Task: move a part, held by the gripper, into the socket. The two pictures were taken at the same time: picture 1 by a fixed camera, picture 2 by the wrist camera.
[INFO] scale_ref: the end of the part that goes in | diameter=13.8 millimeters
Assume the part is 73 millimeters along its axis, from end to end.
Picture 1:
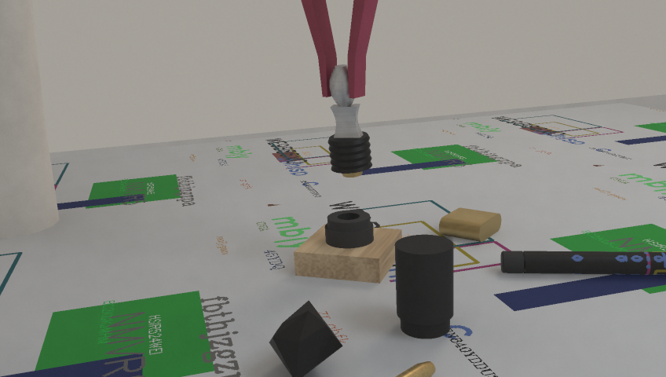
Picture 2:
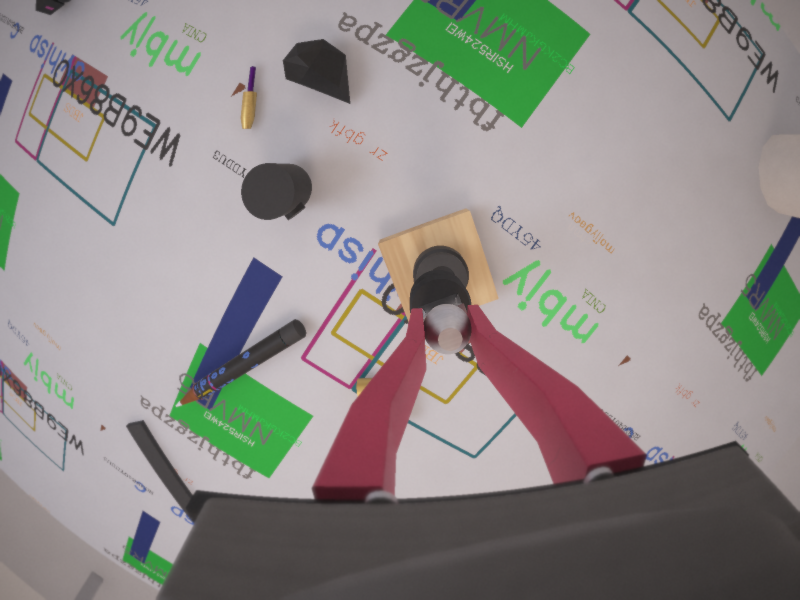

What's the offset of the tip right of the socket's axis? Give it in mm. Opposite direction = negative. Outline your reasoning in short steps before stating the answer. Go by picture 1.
Tip at (352, 174), socket at (348, 216)
Gap along the axis ≈ 30.3 mm
Pushed straight in, it lands at (354, 217)
Its miss has a component of 5.7 px right
Scale that way ≈ 1.46 px/mm
Offset = 5.7 / 1.46 = 3.9 mm
=> 3.9

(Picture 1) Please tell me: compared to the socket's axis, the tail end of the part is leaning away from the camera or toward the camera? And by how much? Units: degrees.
toward, 5°

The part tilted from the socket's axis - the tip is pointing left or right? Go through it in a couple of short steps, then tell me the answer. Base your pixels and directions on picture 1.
Tip at (352, 174)
50 mm back along its center line: (344, 101)
If it were straight, that would be at (349, 100)
The difference has a component of 4.6 px left
At about 1.54 px/mm, that's 4.6 / 1.54 = 3.0 mm
Its tail end leans asin(3.0 / 50) = 3° that way, so its tip points right
=> right

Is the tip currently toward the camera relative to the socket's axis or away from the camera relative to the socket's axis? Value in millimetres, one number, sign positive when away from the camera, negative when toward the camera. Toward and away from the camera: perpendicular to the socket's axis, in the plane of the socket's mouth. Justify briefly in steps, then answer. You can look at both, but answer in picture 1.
Picture 1: tip at (352, 174), socket at (348, 216)
Picture 2: tip at (437, 295), socket at (442, 279)
Let g be the gap along the axis, d the offset away from picture 1's camera, and s the offset to the right in picture 1
s ≈ 3.9 mm
In picture 1 it looks 28.1 mm out along the axis: 0.95 g + 0.3 d = 28.1
In picture 2 it looks 7.3 mm out along the axis: 0.27 g + 0.89 d + 0.37 s = 7.3
Solving: g = 30.4 mm, d = -2.6 mm
=> -2.6

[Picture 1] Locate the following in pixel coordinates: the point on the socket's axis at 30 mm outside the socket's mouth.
(346, 174)

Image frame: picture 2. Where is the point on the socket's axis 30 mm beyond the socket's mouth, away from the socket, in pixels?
(446, 294)

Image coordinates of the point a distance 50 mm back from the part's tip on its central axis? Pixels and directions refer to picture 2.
(444, 321)

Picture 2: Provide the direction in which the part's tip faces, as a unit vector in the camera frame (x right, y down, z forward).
[0.01, -0.20, 0.98]

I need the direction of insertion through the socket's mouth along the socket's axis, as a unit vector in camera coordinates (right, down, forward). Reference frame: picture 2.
[0.00, -0.30, 0.95]

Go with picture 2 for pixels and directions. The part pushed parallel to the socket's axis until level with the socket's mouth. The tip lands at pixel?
(434, 280)
